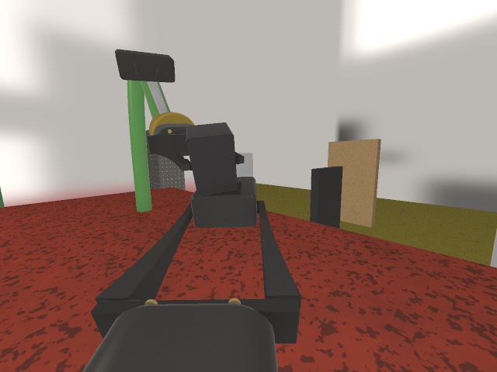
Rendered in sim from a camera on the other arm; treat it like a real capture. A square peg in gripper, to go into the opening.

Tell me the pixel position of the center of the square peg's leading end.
[215, 183]

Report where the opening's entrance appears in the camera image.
[222, 187]

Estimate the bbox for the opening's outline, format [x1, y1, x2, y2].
[199, 181, 241, 195]

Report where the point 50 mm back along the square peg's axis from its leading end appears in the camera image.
[208, 129]

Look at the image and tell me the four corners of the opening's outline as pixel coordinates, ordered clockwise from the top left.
[208, 182], [241, 181], [240, 194], [199, 195]

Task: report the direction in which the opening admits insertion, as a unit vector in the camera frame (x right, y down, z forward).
[0.03, 0.94, 0.34]

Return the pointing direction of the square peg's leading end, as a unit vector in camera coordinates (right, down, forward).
[0.03, 0.83, 0.55]

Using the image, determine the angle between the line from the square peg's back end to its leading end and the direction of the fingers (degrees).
99°

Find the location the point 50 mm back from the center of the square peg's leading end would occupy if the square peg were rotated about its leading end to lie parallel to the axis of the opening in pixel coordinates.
[210, 127]

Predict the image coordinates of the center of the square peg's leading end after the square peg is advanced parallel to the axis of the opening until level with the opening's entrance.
[216, 188]

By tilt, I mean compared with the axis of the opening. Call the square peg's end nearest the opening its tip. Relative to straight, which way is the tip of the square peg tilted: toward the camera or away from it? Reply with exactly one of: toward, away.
away

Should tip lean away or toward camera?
toward

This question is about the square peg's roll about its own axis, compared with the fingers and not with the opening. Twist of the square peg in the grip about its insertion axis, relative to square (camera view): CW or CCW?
CW

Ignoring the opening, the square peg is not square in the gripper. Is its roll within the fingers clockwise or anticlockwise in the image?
Clockwise

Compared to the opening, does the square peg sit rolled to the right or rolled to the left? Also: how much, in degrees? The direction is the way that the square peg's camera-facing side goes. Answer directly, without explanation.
right, 15°

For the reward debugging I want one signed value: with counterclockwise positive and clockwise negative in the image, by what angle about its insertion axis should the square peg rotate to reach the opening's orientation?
-15°

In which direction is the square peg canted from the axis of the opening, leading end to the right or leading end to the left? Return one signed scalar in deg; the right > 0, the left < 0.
+2

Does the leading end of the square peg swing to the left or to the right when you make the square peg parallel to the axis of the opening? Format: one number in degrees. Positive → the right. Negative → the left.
-2
